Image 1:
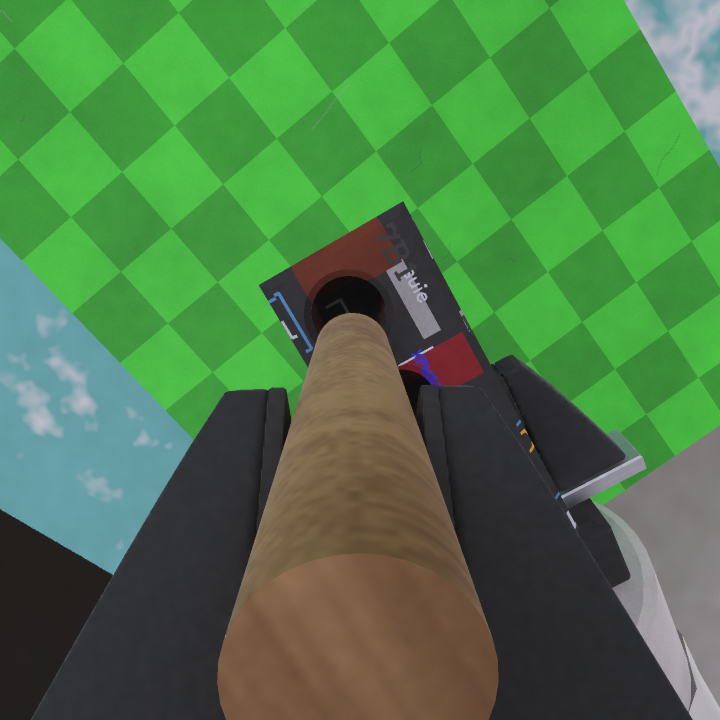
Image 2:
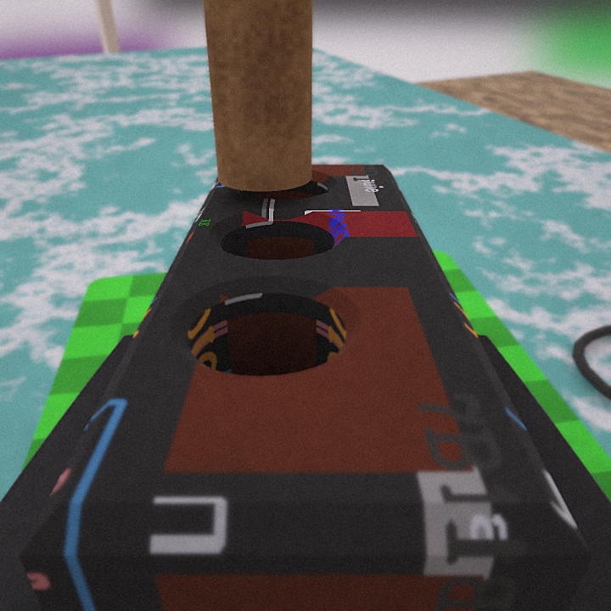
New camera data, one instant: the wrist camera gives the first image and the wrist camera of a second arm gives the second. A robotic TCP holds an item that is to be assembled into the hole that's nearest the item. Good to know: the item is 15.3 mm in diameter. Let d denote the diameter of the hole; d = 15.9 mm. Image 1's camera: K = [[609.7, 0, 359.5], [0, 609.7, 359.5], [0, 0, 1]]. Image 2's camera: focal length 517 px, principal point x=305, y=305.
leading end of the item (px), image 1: x=352, y=349
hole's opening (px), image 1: x=348, y=314
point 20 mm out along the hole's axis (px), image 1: x=348, y=329
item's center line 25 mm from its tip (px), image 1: x=352, y=377
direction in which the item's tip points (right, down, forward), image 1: [-0.02, -0.21, 0.98]
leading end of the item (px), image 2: x=265, y=177
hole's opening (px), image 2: x=283, y=182
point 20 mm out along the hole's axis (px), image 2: x=281, y=57
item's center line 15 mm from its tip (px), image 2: x=261, y=77
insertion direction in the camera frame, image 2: [0.00, 0.87, 0.50]
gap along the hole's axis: 3 mm
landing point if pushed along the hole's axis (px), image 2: x=265, y=193
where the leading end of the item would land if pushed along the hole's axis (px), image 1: x=352, y=346
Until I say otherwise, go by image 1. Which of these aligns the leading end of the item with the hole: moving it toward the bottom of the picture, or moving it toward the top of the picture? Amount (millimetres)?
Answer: 7 mm up
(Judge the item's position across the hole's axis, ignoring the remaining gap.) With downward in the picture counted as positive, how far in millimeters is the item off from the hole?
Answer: +7 mm
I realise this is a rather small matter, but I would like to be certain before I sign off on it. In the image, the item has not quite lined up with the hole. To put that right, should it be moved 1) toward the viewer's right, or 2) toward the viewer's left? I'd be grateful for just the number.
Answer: 2
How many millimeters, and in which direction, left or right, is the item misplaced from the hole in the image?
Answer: 1 mm, right
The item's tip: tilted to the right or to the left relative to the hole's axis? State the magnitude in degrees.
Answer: 0°
